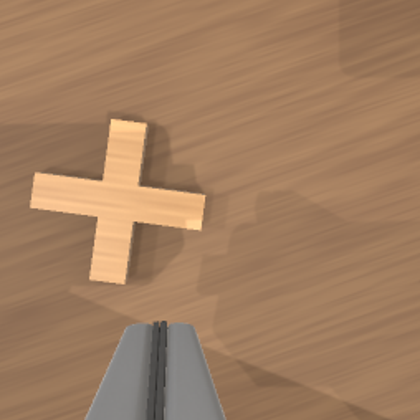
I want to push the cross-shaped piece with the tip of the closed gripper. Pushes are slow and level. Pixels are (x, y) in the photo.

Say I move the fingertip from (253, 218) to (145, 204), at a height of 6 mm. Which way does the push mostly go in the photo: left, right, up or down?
left

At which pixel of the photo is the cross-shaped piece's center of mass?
(119, 200)

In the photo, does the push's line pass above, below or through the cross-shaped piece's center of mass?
Through it

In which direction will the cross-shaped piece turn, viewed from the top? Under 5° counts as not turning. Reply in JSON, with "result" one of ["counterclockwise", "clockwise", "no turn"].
{"result": "no turn"}
